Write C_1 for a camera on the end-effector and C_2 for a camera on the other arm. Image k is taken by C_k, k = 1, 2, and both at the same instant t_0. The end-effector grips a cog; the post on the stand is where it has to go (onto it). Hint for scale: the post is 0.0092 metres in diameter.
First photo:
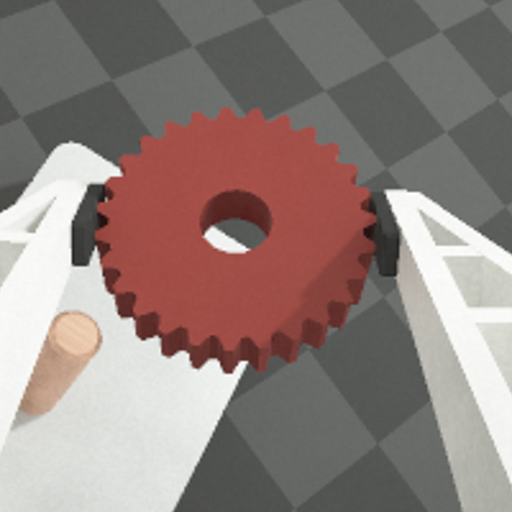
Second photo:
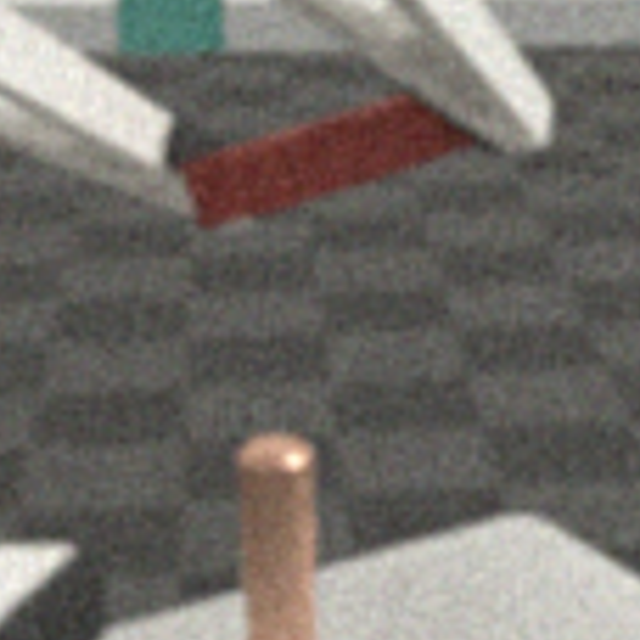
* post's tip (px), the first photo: (76,333)
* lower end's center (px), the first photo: (234,248)
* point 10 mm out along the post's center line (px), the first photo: (93,310)
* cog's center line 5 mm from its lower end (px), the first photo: (235,230)
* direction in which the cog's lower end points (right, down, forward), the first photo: [0.05, 0.62, 0.78]
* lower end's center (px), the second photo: (349,181)
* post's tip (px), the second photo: (274,447)
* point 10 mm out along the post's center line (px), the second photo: (271,374)
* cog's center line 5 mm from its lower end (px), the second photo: (336,141)
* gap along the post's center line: 37.2 mm
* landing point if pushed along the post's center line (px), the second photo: (356,467)
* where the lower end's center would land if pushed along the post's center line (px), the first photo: (150,345)
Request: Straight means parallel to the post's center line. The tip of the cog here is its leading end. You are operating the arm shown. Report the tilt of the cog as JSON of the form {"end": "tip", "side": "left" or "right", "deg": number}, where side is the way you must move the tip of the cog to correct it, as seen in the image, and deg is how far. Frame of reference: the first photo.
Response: {"end": "tip", "side": "left", "deg": 21}
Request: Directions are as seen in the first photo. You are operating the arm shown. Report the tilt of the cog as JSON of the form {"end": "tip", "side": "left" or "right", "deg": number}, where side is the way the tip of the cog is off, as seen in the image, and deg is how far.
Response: {"end": "tip", "side": "right", "deg": 21}
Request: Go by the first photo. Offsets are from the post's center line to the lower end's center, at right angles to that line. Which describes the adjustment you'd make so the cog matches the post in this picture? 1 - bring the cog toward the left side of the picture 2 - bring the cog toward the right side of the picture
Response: 1
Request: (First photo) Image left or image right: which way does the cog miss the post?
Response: Image right
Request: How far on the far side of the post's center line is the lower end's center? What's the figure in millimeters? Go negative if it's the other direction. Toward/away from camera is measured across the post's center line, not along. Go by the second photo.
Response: -7.5
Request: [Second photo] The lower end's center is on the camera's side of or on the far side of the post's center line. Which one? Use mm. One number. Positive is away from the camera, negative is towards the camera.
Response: -7.5
